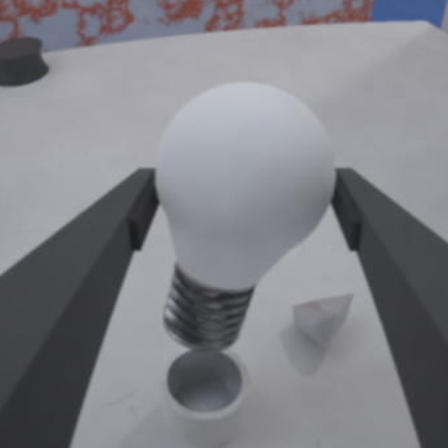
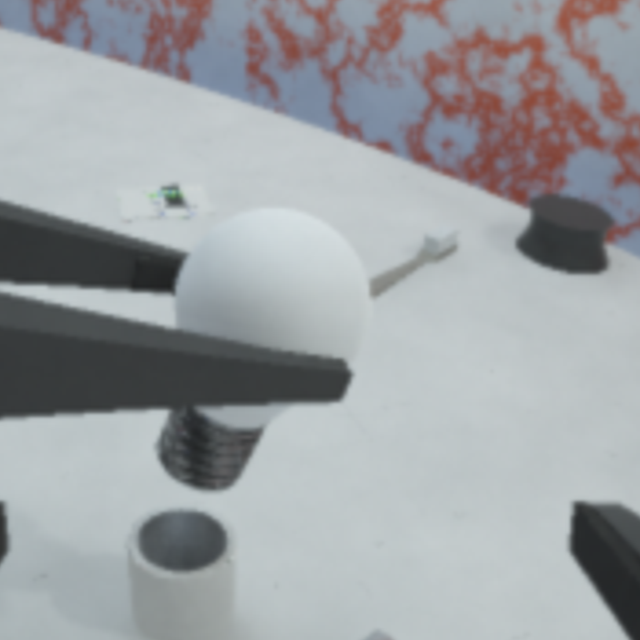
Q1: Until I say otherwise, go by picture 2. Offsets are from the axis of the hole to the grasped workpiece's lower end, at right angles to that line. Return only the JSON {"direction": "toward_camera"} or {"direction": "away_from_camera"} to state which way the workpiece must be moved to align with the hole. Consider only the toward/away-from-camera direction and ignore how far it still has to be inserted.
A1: {"direction": "toward_camera"}
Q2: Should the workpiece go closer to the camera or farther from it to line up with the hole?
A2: Closer
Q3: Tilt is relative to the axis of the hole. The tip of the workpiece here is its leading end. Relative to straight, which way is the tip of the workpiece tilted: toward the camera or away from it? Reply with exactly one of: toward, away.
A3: away
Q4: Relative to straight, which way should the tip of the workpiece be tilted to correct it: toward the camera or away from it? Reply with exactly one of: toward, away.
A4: toward
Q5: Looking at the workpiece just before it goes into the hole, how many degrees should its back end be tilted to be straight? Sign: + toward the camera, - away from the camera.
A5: -5°
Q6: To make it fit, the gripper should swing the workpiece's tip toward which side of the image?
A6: Right
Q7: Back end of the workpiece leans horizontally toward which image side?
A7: Right
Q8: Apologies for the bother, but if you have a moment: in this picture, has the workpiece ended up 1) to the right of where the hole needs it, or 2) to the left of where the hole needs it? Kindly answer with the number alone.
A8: 1
